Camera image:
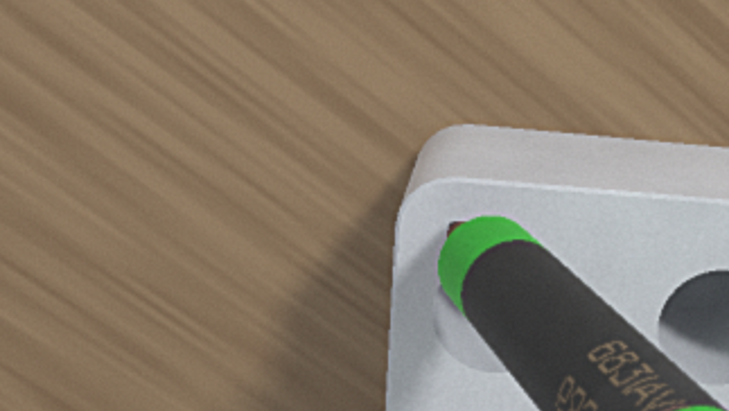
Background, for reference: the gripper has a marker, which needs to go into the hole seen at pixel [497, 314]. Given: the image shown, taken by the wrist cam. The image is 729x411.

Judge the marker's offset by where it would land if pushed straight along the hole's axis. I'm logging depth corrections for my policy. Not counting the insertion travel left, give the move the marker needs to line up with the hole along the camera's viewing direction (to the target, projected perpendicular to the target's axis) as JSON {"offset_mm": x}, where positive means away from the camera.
{"offset_mm": 15.5}
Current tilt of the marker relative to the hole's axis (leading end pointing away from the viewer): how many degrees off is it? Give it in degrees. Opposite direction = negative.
+4
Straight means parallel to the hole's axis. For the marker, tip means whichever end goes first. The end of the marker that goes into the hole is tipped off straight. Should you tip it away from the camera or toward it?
toward
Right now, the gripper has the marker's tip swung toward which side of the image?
Left
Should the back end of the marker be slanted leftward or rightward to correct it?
It should be slanted leftward.
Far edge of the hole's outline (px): (489, 372)
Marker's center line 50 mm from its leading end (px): (545, 324)
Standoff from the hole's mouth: 1.6 mm
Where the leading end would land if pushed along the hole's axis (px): (453, 223)
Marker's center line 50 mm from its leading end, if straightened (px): (428, 342)
